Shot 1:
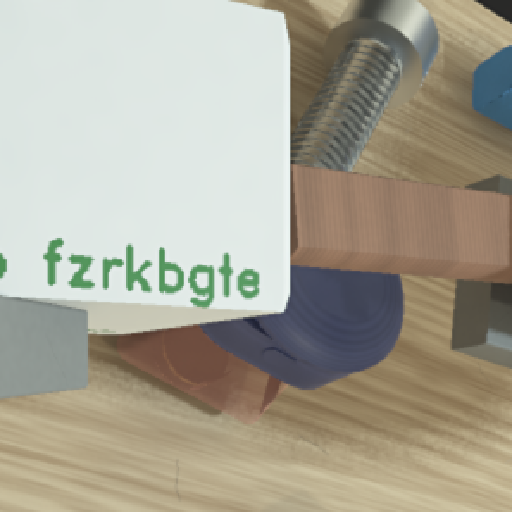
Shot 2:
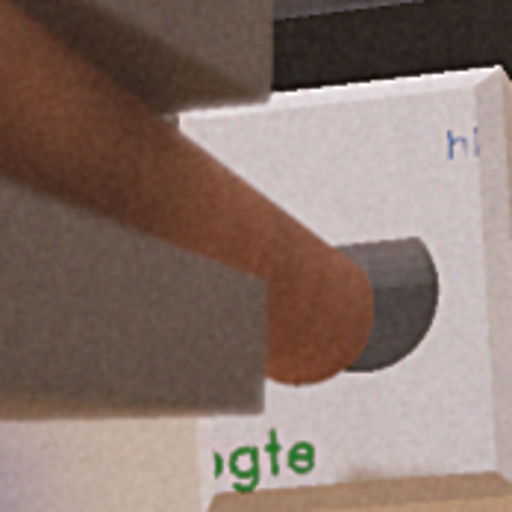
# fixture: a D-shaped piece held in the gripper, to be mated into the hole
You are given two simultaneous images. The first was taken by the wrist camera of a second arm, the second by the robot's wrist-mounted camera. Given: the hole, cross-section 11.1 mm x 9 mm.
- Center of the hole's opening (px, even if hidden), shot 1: (205, 182)
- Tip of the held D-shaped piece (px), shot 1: (279, 213)
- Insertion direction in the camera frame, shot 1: [-0.86, 0.00, -0.52]
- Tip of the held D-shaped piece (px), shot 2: (300, 310)
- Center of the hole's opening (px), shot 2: (361, 292)
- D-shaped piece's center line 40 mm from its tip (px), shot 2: (30, 149)
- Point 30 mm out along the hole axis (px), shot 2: (214, 189)
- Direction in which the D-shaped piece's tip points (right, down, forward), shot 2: [0.19, 0.00, 0.98]
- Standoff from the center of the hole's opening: 10 mm
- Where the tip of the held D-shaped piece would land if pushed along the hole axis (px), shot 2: (342, 335)
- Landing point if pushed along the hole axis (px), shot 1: (190, 203)
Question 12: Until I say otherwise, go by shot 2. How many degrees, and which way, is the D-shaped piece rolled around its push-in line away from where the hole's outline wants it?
7° clockwise.
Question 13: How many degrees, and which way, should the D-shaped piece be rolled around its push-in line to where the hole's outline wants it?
7° counterclockwise.
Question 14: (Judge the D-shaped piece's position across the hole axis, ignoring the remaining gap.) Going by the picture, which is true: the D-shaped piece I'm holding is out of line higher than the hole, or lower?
lower
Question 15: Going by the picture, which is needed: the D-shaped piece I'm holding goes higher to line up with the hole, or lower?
higher
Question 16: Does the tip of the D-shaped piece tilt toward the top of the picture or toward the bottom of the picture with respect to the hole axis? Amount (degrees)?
0°
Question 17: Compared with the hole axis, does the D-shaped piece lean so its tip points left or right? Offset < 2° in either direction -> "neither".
neither
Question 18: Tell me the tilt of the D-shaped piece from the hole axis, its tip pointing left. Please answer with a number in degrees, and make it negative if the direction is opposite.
0
